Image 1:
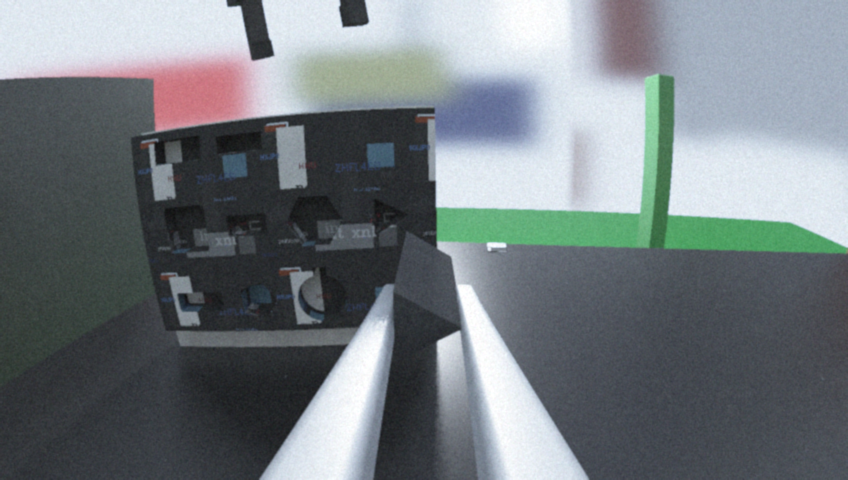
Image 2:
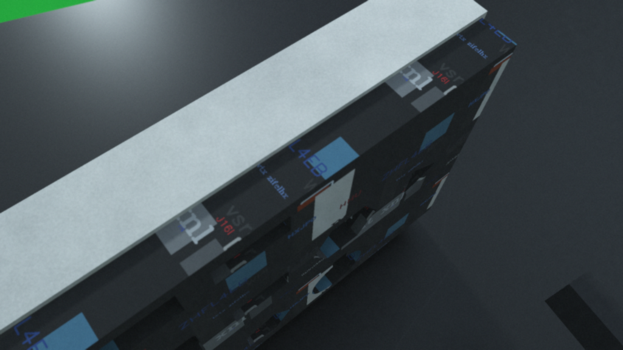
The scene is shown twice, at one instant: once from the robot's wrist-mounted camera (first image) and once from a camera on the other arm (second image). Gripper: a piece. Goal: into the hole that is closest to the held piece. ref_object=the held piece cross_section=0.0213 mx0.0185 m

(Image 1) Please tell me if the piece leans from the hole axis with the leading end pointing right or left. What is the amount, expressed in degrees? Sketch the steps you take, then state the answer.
Leading end at [421, 256]
50 mm back along its center line: [418, 307]
If it were straight, that would be at [441, 308]
The difference has a component of 22.7 px left
At about 3.37 px/mm, that's 22.7 / 3.37 = 6.7 mm
Its back end leans asin(6.7 / 50) = 8° that way, so its leading end points right
Final answer: Right, 8 degrees

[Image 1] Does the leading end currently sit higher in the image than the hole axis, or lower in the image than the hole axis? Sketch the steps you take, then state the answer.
Leading end at [421, 256], hole at [385, 217]
Gap along the axis ≈ 71.3 mm
Pushed straight in, it lands at [407, 218]
Its miss has a component of 2.4 px down in the image
Scale that way ≈ 1.67 px/mm
Offset = 2.4 / 1.67 = 1.4 mm
Final answer: Lower

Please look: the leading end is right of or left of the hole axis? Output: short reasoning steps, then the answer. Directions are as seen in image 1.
Leading end at [421, 256], hole at [385, 217]
Gap along the axis ≈ 71.3 mm
Pushed straight in, it lands at [407, 218]
Its miss has a component of 22.0 px right
Scale that way ≈ 1.7 px/mm
Offset = 22.0 / 1.7 = 12.9 mm
Final answer: Right

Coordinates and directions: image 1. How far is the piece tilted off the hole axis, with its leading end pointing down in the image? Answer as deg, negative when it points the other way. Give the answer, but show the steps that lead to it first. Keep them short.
Leading end at [421, 256]
50 mm back along its center line: [418, 307]
If it were straight, that would be at [441, 308]
The difference has a component of 1.0 px up in the image
At about 3.05 px/mm, that's 1.0 / 3.05 = 0.3 mm
Its back end leans asin(0.3 / 50) = 0° that way
Final answer: 0
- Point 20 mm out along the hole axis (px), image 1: [386, 224]
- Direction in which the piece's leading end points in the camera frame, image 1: [0.01, -0.26, 0.96]
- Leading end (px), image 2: [567, 285]
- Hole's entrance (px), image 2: [418, 177]
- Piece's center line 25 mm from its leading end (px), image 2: [615, 340]
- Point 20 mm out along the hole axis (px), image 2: [452, 209]
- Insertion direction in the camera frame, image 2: [-0.63, -0.69, 0.36]
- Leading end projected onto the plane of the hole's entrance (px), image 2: [438, 163]
